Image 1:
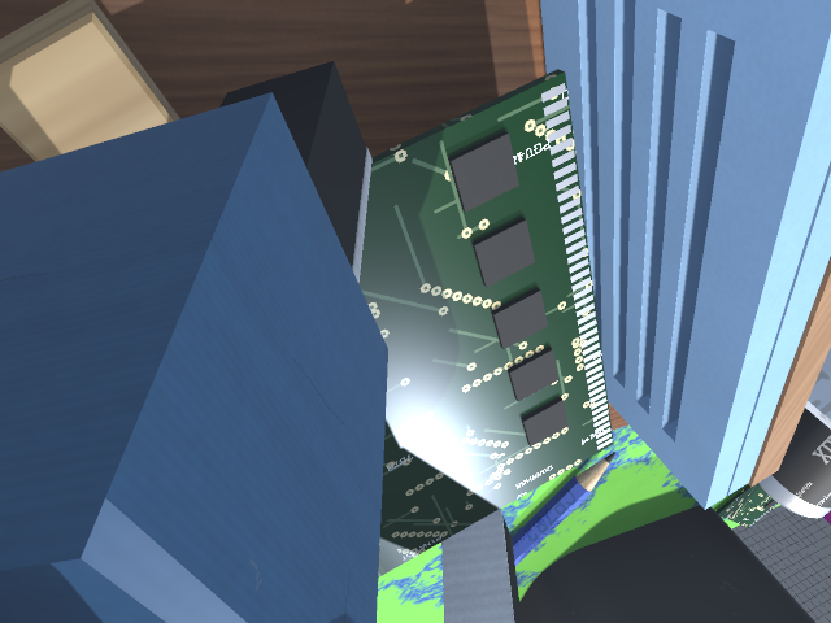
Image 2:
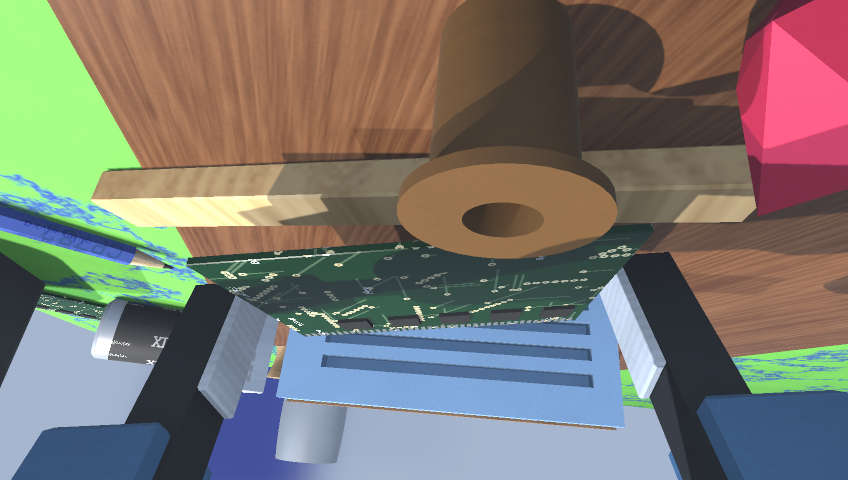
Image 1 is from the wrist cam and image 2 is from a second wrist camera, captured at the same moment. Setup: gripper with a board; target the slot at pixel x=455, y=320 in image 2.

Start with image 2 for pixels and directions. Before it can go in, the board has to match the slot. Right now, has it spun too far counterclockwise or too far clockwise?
counterclockwise
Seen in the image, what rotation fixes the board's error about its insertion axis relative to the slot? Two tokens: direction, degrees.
clockwise 7
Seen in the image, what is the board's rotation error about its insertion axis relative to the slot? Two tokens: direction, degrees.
anticlockwise 7
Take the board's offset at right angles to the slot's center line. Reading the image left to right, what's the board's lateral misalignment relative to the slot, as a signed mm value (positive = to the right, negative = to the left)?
-5.5 mm
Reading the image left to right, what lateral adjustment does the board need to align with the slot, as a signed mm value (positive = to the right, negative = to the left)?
+5.5 mm
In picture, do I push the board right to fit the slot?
Yes
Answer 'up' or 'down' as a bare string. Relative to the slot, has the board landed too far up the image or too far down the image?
down
